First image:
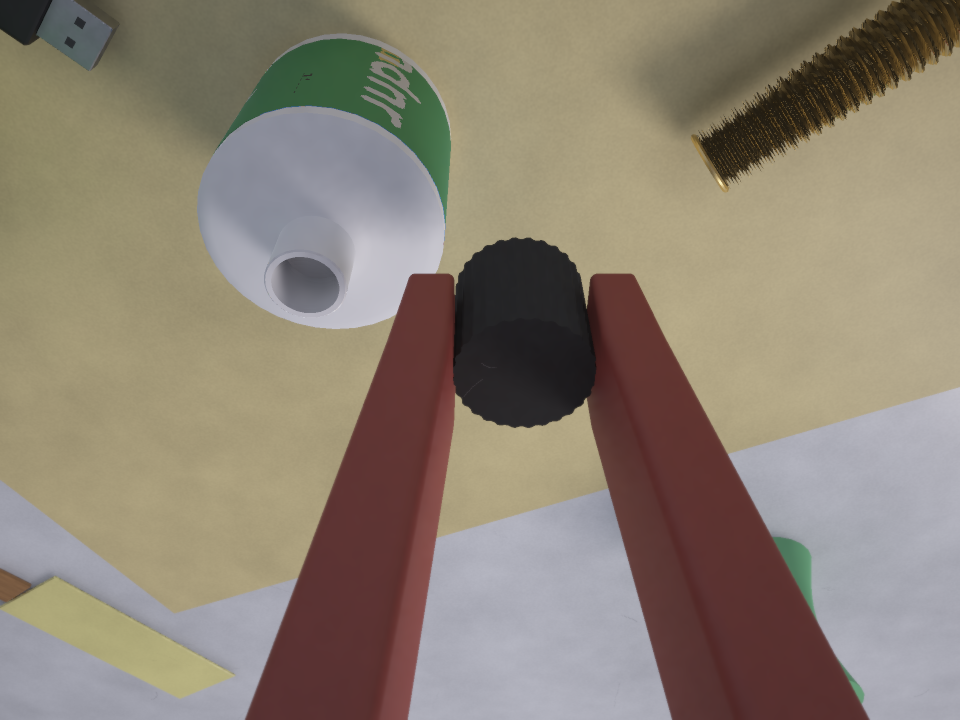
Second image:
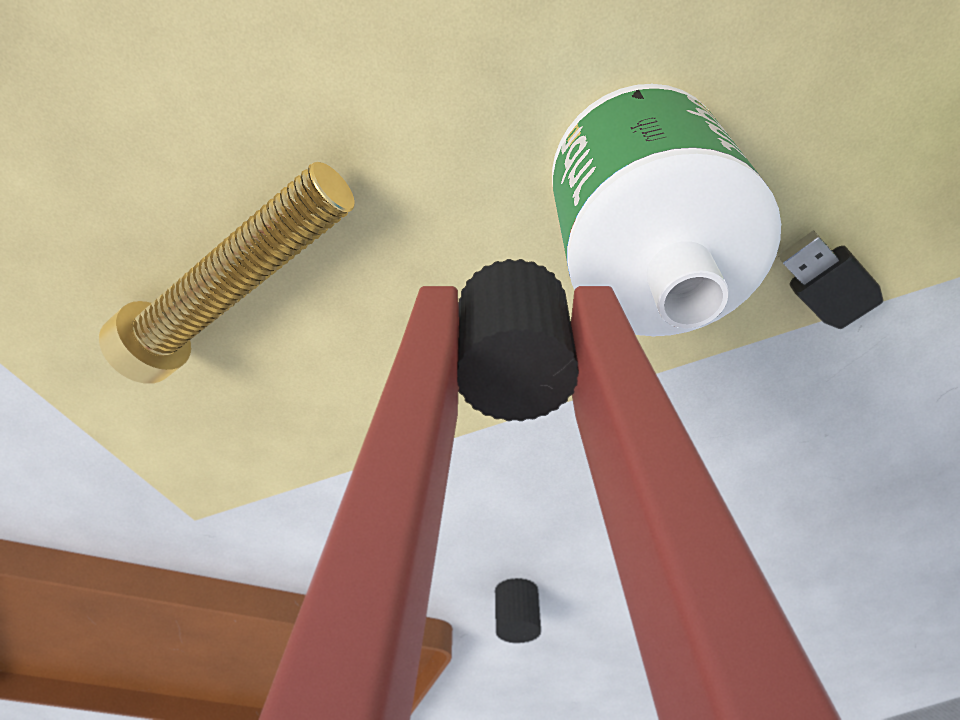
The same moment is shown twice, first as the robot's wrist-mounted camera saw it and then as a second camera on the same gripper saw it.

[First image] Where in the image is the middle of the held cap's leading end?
[518, 292]
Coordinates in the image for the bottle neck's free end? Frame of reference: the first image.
[305, 285]
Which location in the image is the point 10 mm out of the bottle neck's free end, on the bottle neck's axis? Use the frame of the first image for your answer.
[294, 320]
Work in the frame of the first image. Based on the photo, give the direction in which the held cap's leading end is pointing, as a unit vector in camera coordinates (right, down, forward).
[0.00, -0.64, 0.77]
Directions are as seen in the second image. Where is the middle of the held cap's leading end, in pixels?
[512, 305]
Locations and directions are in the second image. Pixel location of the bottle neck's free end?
[693, 301]
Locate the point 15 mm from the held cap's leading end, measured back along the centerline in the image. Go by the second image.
[515, 352]
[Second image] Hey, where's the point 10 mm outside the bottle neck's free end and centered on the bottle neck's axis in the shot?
[706, 331]
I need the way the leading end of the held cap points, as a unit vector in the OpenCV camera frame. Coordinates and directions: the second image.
[0.00, -0.65, 0.76]
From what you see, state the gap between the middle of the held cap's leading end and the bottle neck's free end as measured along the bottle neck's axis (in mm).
1.7
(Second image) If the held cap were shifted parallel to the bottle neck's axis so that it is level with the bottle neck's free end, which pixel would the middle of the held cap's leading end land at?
[512, 300]
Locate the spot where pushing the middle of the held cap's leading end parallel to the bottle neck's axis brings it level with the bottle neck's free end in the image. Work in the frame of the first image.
[518, 286]
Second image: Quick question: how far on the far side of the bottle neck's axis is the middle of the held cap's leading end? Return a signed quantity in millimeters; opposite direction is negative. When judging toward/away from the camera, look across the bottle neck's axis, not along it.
-11.9
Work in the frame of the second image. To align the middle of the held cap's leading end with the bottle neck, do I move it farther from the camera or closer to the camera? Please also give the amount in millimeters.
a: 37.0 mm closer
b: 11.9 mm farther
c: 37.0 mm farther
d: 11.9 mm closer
b
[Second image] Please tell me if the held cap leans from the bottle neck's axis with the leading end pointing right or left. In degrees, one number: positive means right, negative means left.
0
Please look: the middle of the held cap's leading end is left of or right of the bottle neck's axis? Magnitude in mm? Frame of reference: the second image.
35.4 mm left
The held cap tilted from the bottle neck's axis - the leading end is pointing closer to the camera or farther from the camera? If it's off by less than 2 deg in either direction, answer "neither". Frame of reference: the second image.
neither
